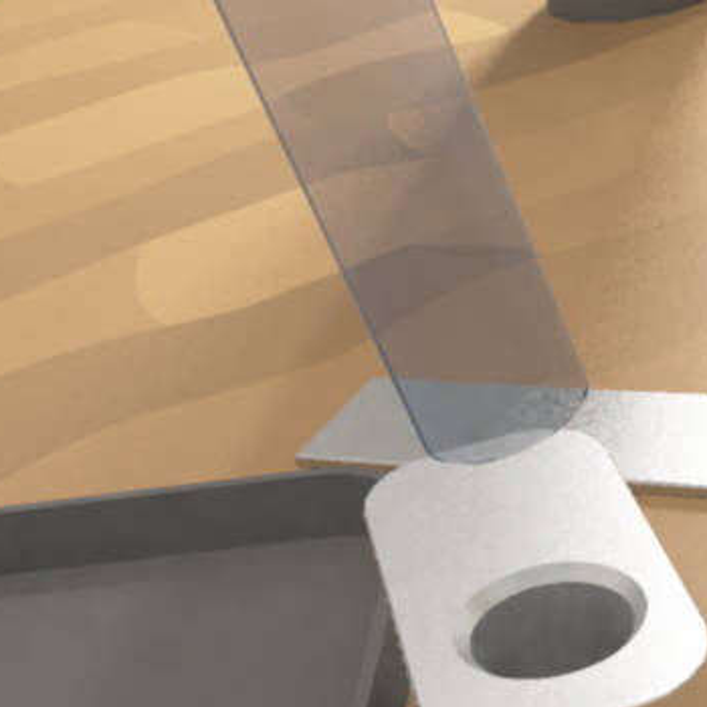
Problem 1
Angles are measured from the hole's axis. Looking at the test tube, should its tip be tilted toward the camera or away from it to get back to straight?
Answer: away
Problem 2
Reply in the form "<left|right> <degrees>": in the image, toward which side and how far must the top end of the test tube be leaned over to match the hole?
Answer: right 11
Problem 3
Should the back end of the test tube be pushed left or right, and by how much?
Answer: Right, 11°
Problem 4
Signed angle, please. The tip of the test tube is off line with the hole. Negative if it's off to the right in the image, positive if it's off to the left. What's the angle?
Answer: -11°
